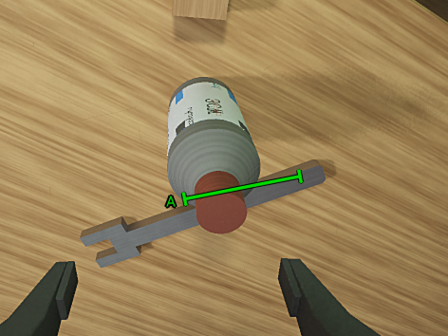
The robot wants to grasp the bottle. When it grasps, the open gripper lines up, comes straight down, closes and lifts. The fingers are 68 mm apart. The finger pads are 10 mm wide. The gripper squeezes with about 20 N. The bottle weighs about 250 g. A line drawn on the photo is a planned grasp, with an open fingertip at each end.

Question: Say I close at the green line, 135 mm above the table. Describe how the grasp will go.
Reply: It's held firmly, and lifts cleanly.
